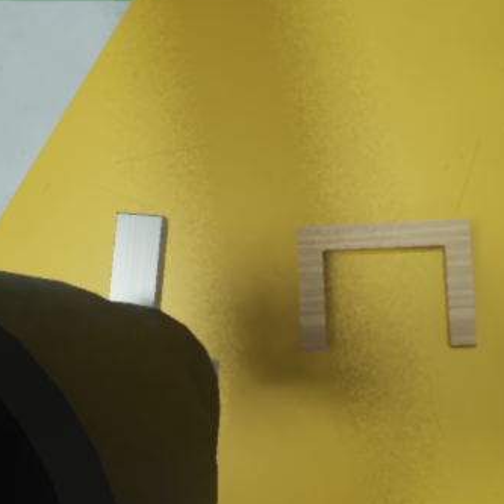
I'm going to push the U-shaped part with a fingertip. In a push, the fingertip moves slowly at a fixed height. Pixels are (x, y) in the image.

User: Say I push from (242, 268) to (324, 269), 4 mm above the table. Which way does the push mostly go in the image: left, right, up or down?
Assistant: right

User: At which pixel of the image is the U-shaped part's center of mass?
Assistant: (384, 269)

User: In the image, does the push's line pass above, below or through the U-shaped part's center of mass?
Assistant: Through it

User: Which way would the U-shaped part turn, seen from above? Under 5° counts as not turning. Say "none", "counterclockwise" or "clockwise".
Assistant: none
